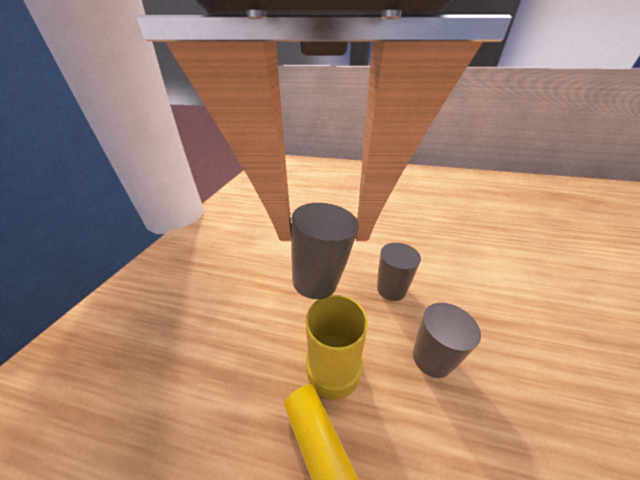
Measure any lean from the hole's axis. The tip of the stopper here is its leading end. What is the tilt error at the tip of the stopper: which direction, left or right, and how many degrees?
Left, 8°

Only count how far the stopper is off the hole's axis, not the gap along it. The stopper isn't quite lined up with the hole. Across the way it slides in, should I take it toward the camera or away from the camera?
toward

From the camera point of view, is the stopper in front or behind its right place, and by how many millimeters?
Behind, 20.6 mm

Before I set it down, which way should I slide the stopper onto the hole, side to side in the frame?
Right

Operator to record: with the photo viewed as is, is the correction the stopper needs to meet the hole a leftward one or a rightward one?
Rightward
